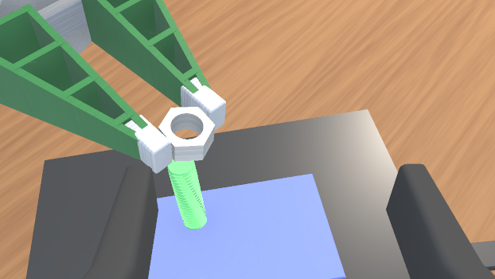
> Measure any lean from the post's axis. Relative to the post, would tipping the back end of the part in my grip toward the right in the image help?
No

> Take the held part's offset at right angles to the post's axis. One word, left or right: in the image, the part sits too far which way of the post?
right

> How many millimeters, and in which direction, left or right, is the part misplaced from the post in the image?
4.5 mm, right

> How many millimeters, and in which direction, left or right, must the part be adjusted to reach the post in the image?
4.5 mm, left

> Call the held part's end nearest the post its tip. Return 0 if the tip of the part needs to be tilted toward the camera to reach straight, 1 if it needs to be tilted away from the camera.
0

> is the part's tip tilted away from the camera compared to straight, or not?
yes

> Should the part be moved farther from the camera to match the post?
No

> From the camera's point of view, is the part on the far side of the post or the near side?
The far side
